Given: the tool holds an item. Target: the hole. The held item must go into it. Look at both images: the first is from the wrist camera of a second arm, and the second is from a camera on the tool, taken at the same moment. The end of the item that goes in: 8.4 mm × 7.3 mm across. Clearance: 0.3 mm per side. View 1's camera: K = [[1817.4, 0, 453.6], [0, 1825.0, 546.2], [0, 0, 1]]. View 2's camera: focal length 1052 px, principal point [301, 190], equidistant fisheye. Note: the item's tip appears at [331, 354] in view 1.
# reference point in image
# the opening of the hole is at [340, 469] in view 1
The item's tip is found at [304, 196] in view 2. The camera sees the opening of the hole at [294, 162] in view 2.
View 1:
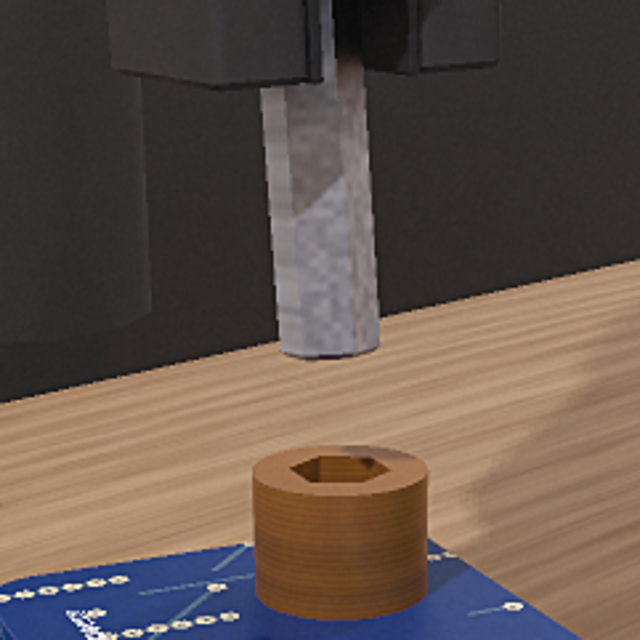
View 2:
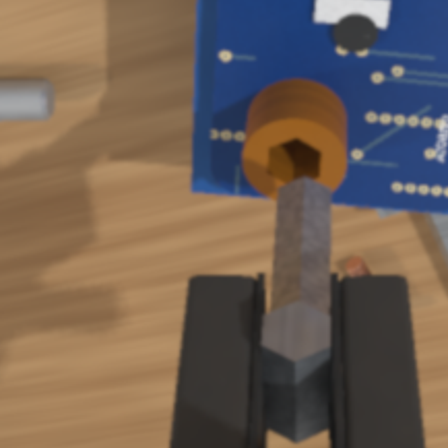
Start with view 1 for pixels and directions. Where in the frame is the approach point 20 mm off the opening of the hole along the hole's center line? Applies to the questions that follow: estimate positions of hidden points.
[337, 239]
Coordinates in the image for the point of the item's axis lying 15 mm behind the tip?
[318, 171]
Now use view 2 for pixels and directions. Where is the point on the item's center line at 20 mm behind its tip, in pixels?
[300, 308]
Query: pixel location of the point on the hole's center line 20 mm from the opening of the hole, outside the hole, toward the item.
[288, 251]
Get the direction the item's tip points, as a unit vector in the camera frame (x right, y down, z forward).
[0.03, -0.68, 0.73]
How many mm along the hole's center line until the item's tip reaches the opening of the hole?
10.9 mm
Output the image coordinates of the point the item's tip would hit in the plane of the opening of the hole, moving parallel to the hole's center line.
[307, 151]
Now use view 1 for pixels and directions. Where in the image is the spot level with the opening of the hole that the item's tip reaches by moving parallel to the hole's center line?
[332, 478]
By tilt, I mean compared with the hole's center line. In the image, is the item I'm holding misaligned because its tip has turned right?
Yes
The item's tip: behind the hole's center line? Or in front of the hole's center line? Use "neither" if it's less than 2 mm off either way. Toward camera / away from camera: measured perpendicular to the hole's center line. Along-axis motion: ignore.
In front
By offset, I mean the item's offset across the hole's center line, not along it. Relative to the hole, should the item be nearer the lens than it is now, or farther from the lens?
Farther
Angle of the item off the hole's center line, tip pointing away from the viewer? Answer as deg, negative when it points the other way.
-5
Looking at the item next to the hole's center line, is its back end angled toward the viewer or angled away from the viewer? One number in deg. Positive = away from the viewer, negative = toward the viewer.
5
